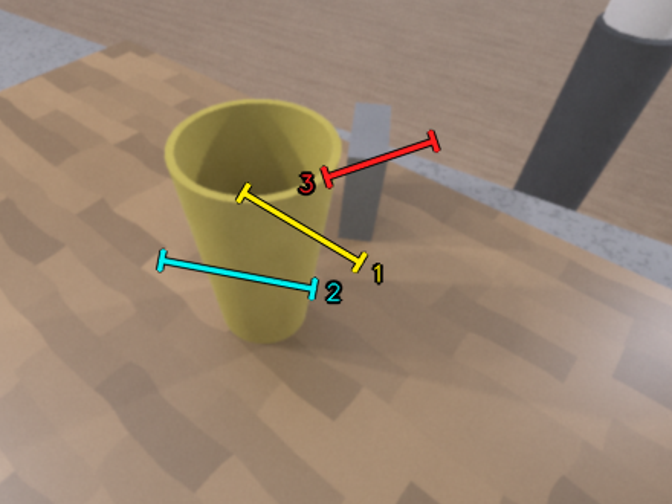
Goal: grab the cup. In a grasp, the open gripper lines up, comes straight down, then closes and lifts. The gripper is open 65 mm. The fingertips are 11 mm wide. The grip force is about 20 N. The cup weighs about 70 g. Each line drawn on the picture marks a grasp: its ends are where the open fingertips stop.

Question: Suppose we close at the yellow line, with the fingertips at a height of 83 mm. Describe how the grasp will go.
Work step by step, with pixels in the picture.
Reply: Open fingertips: (243, 193) and (359, 262)
Way in: clear.
The fingers overlap it by 29 mm from their tips.
Width at the pads: 4 mm
Once gripped, the pads press on it head-on.
Weight: about 70 g
Center of mass: (260, 243), 32 mm horizontally from the middle of where it's gripped
The pads can hold that.
Answer: It's held firmly, and lifts cleanly.
